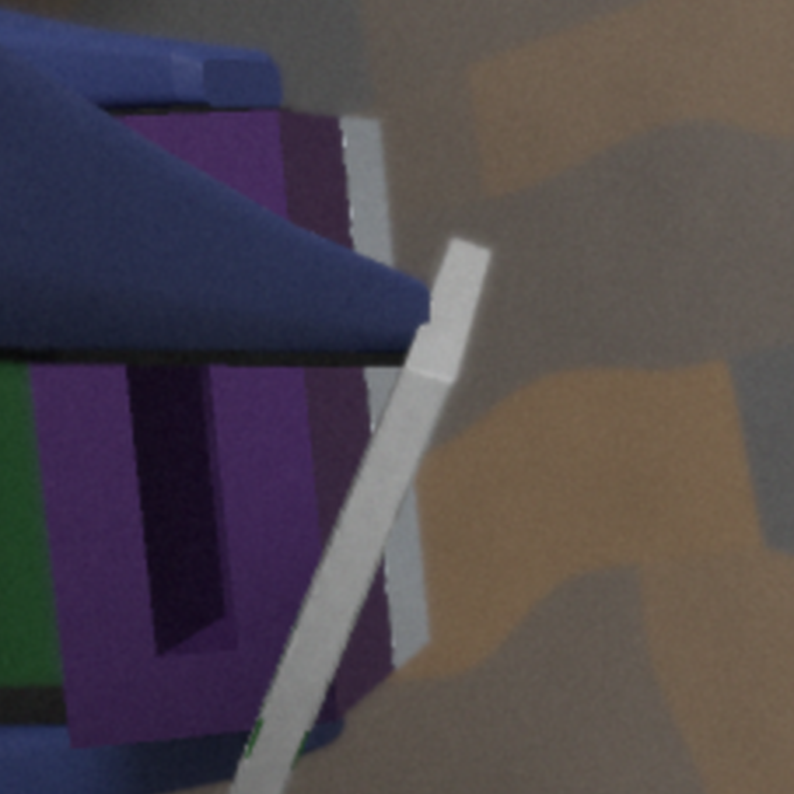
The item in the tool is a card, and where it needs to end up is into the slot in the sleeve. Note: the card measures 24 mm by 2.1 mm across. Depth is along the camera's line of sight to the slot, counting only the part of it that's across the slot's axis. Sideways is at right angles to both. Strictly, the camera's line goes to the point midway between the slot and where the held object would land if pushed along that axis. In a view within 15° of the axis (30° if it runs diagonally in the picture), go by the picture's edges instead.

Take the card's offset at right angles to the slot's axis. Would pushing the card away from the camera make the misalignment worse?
No
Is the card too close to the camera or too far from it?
Too close
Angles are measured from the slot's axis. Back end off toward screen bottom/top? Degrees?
Toward screen bottom, 11°
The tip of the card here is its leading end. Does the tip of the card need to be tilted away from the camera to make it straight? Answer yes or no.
no
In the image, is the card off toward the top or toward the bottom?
Bottom
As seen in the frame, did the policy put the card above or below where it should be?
Below
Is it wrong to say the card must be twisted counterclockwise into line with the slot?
No
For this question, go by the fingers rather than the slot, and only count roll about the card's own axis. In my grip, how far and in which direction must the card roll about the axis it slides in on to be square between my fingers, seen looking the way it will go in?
19° counterclockwise
